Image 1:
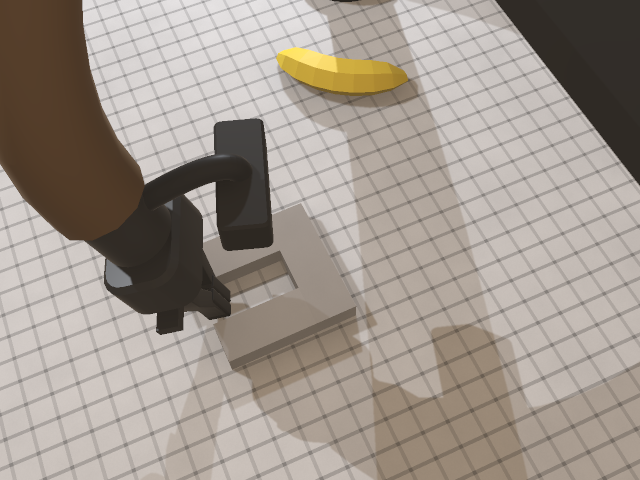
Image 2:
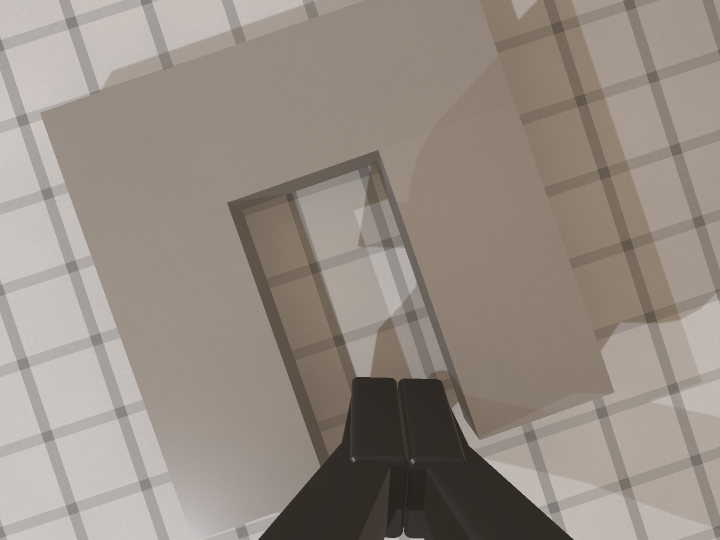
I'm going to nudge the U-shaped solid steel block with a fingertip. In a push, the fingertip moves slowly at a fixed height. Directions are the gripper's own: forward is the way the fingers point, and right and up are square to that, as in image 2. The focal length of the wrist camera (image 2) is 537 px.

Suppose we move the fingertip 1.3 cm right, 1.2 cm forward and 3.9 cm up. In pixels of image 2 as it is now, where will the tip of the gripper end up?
(462, 219)

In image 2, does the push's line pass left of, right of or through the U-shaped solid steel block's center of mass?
Right of it

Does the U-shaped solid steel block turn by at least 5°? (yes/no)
yes

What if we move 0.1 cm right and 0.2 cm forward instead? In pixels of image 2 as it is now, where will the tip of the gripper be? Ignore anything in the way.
(399, 406)
